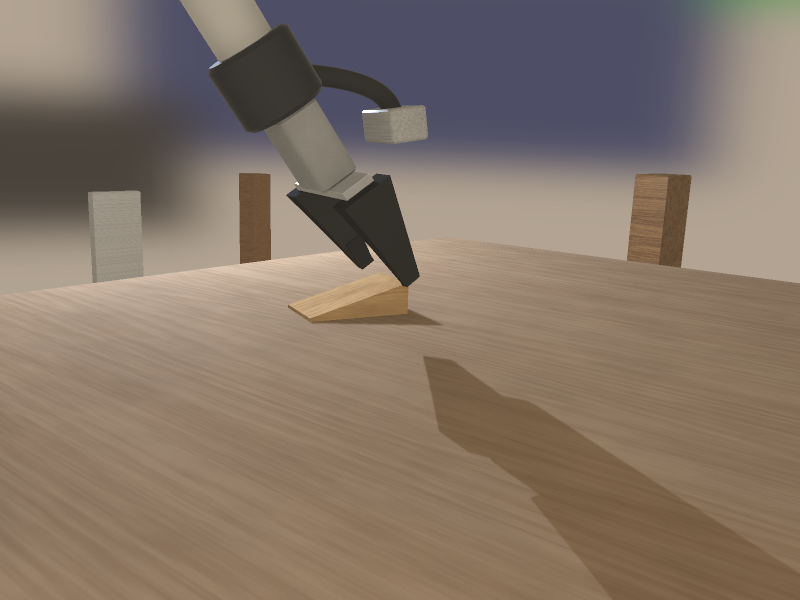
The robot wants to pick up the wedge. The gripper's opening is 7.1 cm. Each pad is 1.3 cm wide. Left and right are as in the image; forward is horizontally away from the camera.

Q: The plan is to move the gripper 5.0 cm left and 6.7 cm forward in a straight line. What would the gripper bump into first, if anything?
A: Nothing
